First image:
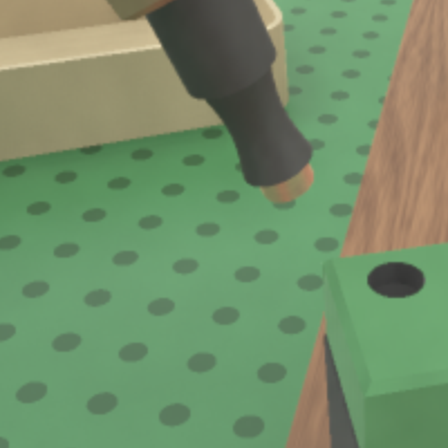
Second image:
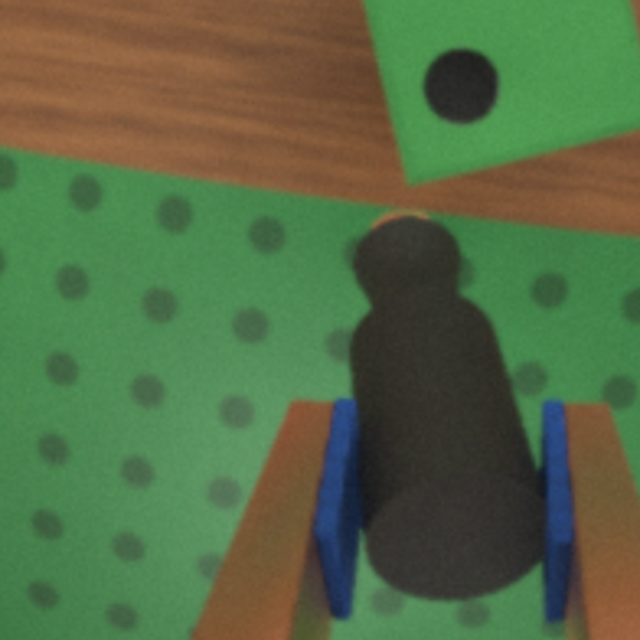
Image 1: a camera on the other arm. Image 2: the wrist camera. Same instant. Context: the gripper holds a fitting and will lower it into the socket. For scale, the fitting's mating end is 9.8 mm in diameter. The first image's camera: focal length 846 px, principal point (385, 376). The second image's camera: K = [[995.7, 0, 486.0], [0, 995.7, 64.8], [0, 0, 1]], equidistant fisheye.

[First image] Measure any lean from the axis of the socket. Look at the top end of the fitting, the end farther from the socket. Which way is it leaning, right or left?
Left

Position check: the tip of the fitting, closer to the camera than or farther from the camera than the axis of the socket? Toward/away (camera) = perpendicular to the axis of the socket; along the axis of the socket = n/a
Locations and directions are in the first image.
farther

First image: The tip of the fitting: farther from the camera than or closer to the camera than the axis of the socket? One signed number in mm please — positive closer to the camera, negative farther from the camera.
-9.1

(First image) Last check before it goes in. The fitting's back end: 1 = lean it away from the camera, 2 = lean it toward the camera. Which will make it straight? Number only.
1

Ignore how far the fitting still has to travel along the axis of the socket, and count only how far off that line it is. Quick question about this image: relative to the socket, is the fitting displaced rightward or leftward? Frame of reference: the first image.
It's displaced leftward.

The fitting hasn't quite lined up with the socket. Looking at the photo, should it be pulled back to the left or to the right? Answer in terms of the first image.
It should be pulled back to the right.
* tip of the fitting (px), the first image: (289, 185)
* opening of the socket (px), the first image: (396, 279)
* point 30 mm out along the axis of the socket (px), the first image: (398, 130)
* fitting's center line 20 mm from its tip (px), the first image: (240, 88)
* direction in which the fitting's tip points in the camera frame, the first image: [0.31, 0.61, 0.73]
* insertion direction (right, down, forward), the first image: [0.00, 0.71, 0.70]
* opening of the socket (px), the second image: (461, 86)
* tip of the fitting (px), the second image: (404, 243)
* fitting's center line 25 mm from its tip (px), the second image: (425, 359)
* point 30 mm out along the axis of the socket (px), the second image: (477, 94)
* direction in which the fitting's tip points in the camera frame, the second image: [-0.16, -0.32, 0.93]
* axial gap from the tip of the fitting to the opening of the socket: 14.9 mm
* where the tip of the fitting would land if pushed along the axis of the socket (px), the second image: (404, 223)
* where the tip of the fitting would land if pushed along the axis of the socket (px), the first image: (295, 253)

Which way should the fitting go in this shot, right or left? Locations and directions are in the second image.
It should go right.

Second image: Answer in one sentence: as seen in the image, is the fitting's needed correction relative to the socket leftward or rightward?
Its needed correction is rightward.
